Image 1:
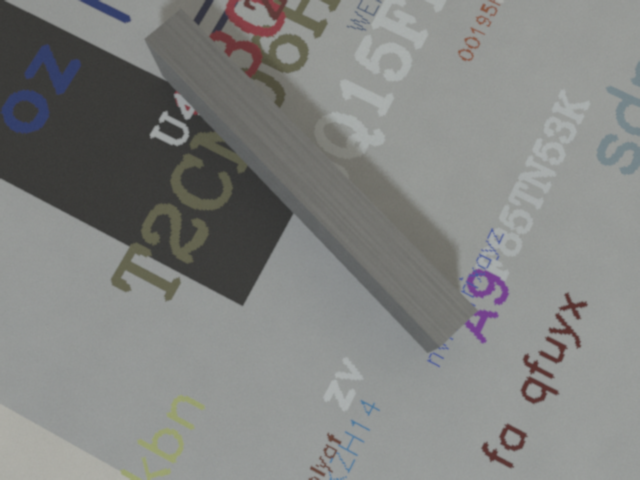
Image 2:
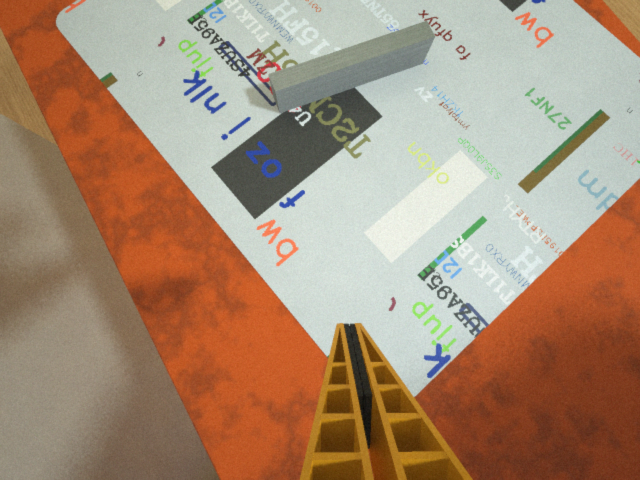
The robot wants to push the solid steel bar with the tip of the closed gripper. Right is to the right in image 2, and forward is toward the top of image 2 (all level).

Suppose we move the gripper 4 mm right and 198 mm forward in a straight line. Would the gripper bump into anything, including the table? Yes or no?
No
